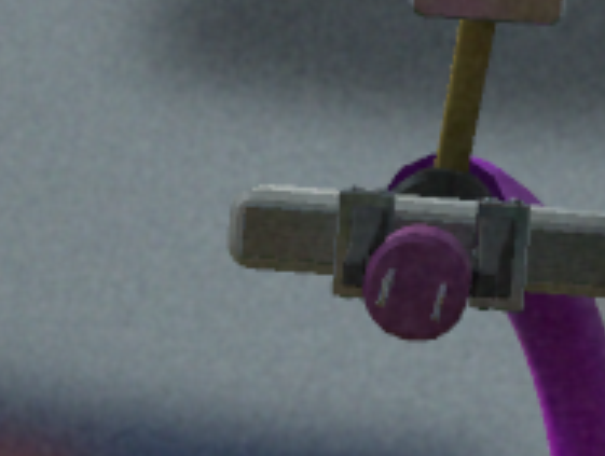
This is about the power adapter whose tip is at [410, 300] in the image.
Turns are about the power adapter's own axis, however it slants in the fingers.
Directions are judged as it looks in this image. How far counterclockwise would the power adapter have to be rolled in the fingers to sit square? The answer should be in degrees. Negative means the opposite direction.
10
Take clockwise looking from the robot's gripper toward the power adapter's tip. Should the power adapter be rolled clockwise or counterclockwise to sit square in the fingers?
Clockwise
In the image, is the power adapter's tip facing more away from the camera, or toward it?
Toward
